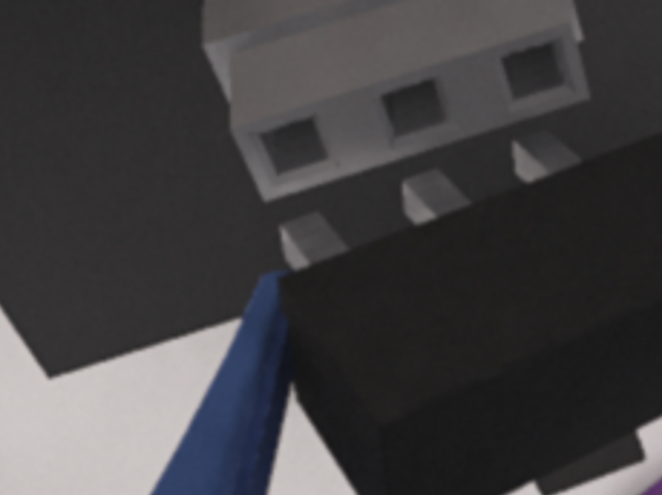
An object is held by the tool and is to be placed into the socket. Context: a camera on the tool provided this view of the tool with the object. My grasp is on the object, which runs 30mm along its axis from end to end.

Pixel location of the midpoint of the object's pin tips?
[421, 190]

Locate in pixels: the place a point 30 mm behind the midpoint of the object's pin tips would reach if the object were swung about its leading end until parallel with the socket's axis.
[474, 440]

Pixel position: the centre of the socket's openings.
[415, 112]

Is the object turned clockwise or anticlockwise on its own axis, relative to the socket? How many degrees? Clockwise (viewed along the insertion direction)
clockwise, 13°

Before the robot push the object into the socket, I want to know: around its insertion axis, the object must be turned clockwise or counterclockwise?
Counterclockwise

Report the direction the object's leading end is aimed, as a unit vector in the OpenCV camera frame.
[-0.52, -0.42, 0.74]

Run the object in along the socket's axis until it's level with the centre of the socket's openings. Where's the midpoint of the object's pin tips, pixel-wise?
[412, 150]

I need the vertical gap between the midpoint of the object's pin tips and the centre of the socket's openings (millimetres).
6.4 mm

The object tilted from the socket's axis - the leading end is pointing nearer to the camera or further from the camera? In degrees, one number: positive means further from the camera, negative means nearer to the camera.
1

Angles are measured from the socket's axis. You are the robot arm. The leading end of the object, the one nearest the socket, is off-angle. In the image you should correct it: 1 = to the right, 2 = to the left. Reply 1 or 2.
1

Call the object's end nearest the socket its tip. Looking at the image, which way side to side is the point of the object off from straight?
Left

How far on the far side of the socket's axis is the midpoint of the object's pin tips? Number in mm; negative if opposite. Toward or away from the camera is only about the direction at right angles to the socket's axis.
4.3

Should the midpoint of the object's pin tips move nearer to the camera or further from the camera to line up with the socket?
nearer

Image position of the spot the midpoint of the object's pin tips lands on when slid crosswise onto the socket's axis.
[424, 152]
